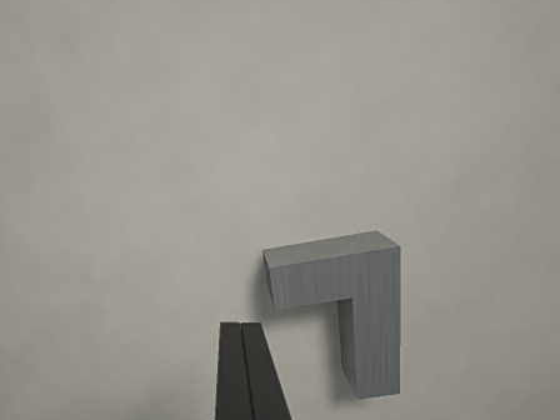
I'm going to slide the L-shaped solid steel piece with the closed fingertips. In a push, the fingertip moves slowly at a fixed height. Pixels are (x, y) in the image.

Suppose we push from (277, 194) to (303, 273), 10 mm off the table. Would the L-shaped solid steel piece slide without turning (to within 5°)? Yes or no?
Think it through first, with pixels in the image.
In the image, it goes mostly down.
The center of mass is at (348, 303). Projected to the push's height, it's at (345, 298).
The push's line passes left of the center of mass.
Pushing down, left of the center of mass, turns it counterclockwise.
Answer: No
